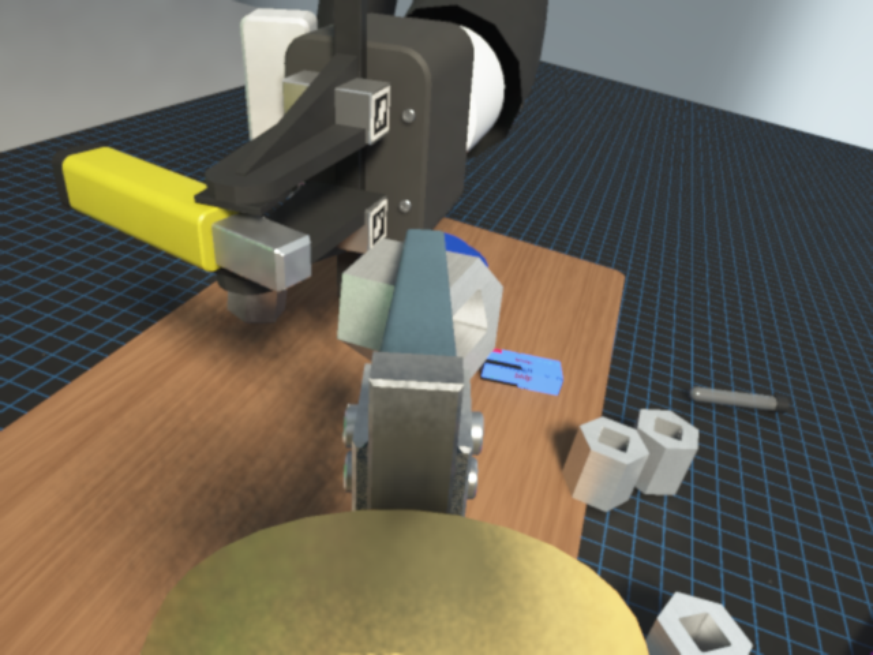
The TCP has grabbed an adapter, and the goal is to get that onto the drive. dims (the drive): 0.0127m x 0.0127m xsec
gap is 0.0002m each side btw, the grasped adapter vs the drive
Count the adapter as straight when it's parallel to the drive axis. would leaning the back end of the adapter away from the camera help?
yes
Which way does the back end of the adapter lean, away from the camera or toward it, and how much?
Toward the camera, 4 degrees.
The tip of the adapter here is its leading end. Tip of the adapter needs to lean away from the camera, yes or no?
No
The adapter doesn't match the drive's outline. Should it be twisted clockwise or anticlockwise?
clockwise
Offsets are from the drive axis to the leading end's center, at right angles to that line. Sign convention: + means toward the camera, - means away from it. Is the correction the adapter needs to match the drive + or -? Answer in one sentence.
The correction is +.
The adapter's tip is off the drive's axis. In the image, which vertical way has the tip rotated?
Down
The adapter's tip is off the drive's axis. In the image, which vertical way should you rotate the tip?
Up
